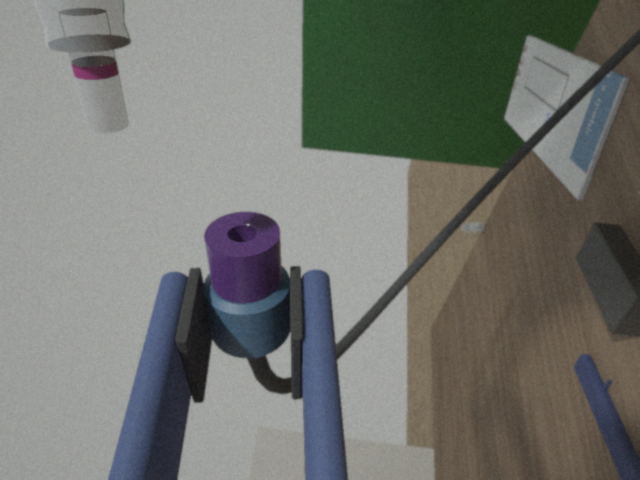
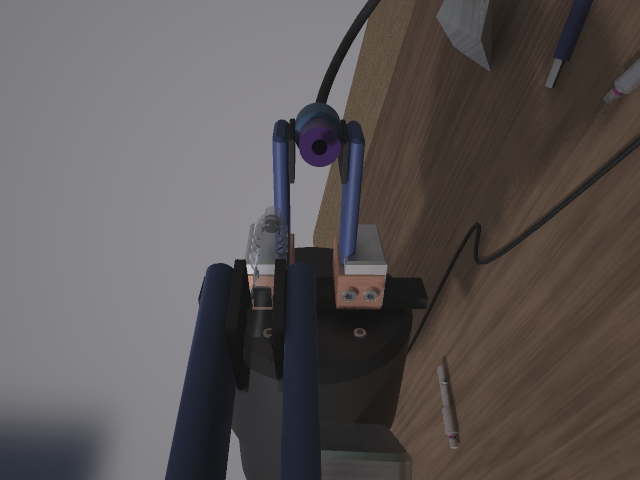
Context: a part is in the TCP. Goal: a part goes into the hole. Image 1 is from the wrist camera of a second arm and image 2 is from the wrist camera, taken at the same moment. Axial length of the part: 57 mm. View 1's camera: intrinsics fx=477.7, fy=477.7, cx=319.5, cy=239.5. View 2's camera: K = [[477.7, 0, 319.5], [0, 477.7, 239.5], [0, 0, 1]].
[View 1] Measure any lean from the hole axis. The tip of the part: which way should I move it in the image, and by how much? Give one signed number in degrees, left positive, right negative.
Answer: -1.6°
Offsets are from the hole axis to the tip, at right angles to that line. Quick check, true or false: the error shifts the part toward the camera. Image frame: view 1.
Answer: True
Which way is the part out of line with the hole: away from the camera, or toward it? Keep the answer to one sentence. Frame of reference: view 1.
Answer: It is out of line toward the camera.
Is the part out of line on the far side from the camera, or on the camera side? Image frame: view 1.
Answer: On the camera side, 6.9 mm.
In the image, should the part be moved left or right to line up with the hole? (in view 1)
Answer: Right
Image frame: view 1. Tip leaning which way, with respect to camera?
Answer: Toward the camera.
